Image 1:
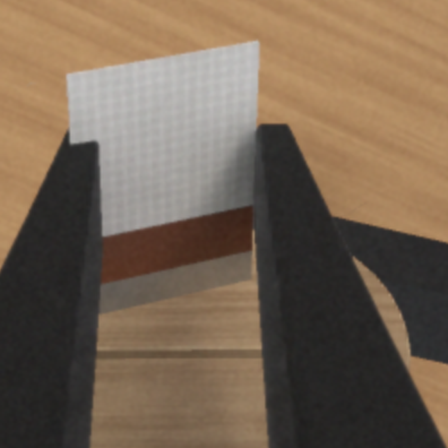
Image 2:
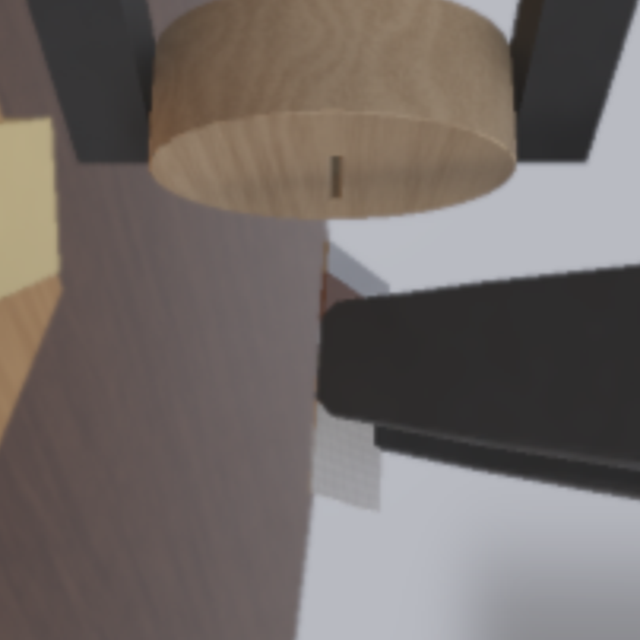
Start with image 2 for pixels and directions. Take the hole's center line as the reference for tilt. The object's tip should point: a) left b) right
a
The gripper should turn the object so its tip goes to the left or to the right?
So the tip goes to the left.
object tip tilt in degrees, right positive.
3
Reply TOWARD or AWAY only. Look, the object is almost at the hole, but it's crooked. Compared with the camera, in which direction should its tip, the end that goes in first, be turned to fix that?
TOWARD
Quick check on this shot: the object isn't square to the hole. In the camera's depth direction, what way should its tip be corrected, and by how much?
Toward the camera, 6°
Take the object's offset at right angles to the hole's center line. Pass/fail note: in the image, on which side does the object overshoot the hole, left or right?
Right
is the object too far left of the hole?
no
